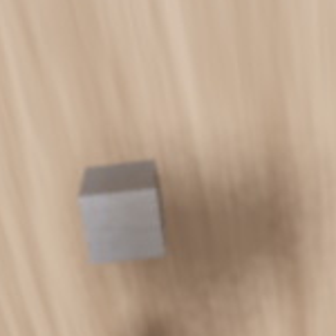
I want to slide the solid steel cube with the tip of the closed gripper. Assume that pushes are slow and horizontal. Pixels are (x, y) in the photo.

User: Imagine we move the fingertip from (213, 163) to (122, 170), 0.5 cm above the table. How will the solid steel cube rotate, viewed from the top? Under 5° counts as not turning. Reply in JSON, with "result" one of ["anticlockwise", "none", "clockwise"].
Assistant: {"result": "anticlockwise"}

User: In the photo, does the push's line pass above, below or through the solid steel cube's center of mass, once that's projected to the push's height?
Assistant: Above it
